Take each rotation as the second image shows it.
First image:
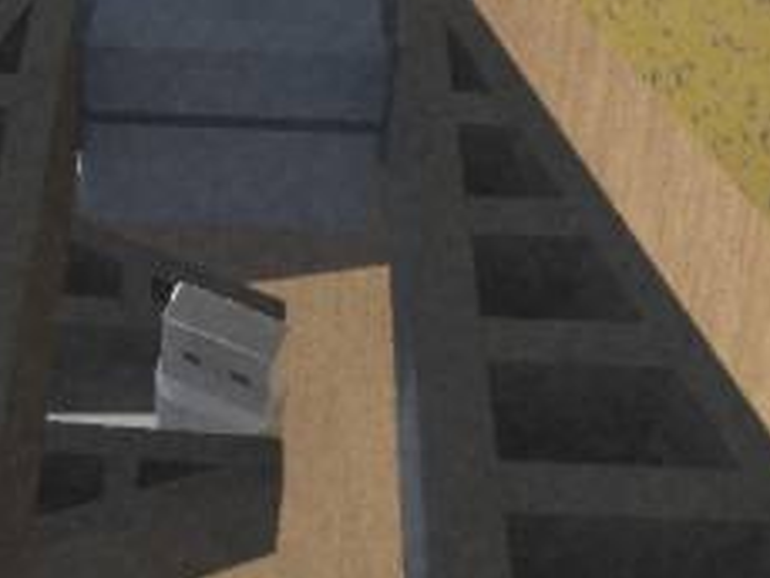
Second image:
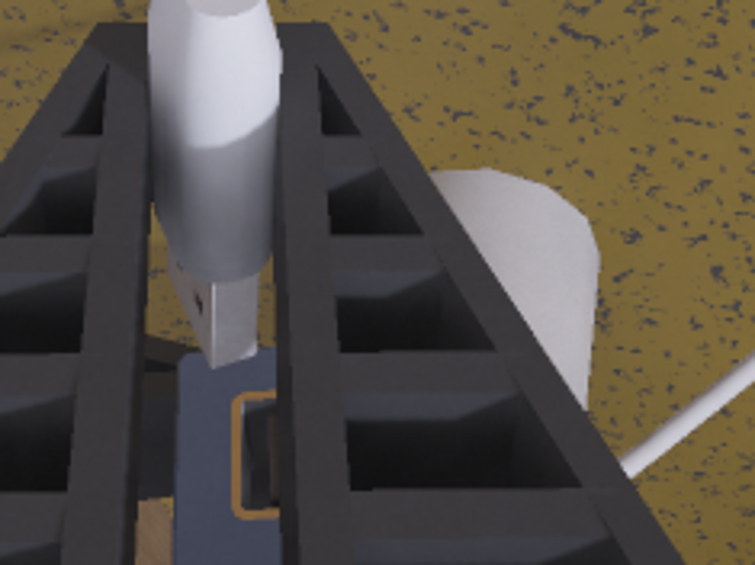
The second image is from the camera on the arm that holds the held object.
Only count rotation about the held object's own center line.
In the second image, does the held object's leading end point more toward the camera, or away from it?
Away

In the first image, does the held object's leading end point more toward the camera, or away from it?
Toward

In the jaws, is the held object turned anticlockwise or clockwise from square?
Anticlockwise

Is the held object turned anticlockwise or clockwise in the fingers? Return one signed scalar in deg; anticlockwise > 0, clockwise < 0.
+21
